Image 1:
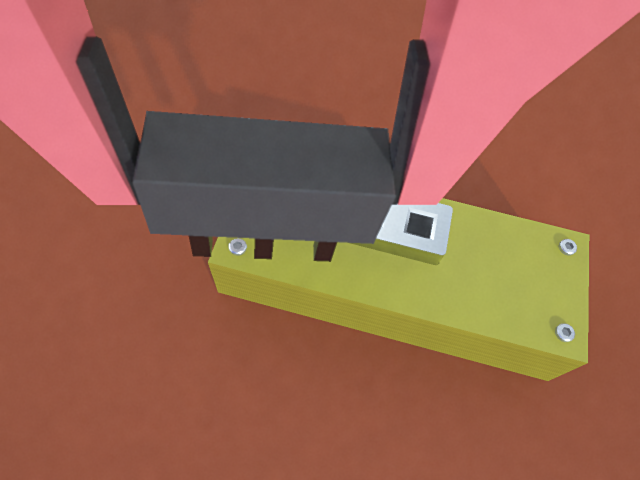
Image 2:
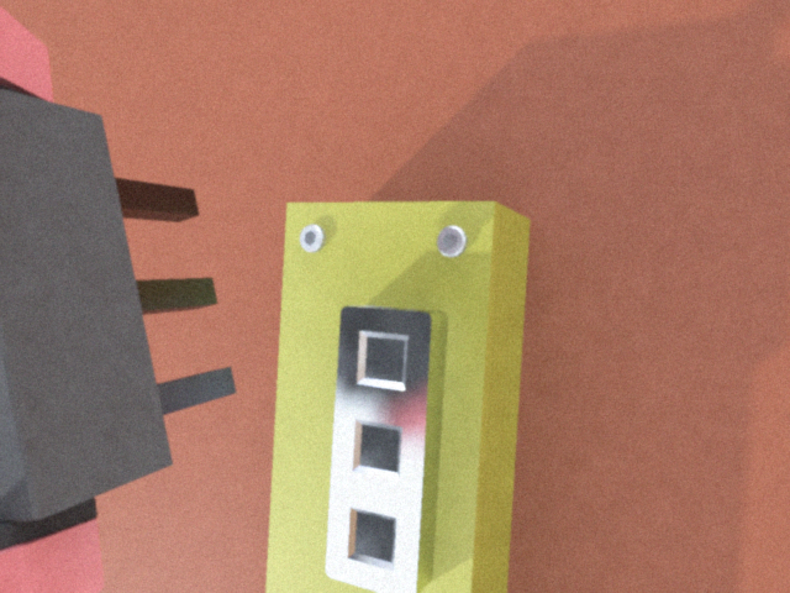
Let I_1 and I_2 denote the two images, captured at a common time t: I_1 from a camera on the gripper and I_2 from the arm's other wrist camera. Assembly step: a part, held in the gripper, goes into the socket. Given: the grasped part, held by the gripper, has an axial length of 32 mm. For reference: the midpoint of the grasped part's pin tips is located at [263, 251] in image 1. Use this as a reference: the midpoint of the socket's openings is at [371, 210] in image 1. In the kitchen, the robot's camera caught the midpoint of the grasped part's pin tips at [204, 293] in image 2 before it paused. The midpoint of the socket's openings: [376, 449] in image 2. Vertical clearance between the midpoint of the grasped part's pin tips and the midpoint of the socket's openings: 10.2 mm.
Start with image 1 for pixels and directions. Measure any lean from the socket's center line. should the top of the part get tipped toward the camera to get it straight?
yes
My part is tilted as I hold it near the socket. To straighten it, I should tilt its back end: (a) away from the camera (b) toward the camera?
b
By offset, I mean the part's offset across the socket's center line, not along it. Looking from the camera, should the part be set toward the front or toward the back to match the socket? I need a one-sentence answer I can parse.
It should be set toward the back.
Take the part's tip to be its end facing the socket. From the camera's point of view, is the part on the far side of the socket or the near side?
The near side
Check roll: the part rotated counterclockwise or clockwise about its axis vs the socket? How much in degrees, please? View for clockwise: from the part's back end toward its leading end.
Counterclockwise, 16°
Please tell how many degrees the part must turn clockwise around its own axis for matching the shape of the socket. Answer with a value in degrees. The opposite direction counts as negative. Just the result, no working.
16
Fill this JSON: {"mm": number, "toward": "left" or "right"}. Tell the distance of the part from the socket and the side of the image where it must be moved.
{"mm": 22, "toward": "right"}
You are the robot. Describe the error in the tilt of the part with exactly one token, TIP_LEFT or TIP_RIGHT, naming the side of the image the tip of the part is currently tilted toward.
TIP_LEFT
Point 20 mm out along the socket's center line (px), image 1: [386, 160]
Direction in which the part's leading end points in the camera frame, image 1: [-0.13, 0.47, 0.87]
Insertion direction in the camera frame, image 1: [-0.06, 0.46, 0.89]
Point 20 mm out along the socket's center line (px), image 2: [287, 490]
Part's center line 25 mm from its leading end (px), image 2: [24, 306]
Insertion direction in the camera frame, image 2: [0.43, 0.01, 0.90]
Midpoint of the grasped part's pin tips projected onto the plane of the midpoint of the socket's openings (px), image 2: [254, 294]
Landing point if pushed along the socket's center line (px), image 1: [265, 271]
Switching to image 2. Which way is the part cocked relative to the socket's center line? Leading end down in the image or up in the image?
Up
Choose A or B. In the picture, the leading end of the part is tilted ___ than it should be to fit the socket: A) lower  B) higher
B
